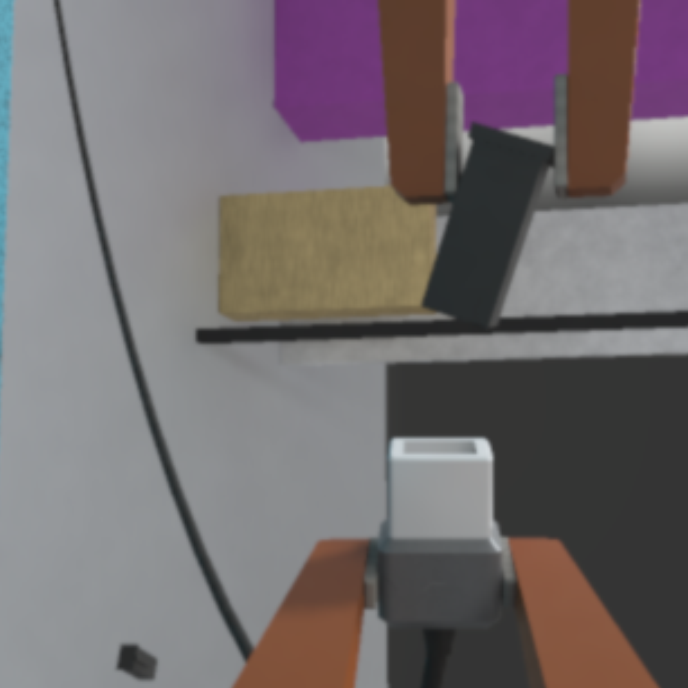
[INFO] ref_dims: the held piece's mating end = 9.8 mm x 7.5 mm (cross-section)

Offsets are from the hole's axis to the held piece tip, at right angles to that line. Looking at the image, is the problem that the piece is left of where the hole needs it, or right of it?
It's right of it.
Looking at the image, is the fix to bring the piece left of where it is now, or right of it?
The fix is to bring it left.
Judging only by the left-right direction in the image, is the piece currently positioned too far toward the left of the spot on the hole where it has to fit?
No
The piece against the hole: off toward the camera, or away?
away
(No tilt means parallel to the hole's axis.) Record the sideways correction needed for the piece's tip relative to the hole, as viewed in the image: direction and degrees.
Right, 18°
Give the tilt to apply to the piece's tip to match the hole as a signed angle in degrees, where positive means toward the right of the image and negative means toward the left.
+18°
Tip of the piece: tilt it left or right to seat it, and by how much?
Right by 18°
